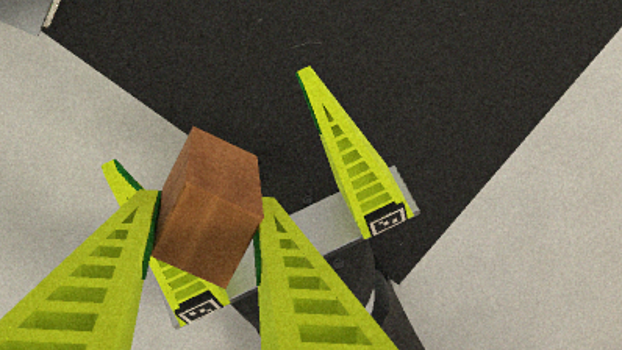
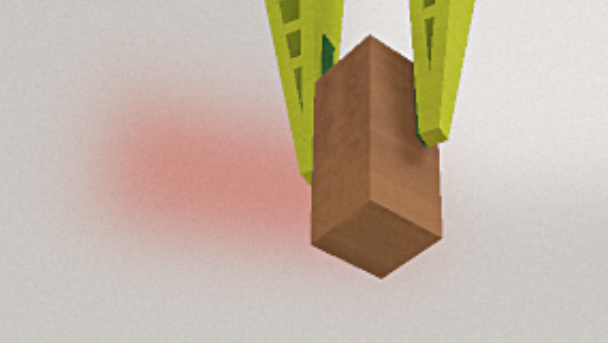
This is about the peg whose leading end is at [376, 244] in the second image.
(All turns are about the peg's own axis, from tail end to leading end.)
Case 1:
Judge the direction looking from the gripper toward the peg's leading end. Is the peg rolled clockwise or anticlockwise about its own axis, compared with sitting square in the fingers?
Clockwise
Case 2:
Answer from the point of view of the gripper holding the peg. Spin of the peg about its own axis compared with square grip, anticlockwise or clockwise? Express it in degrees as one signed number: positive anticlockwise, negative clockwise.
-22
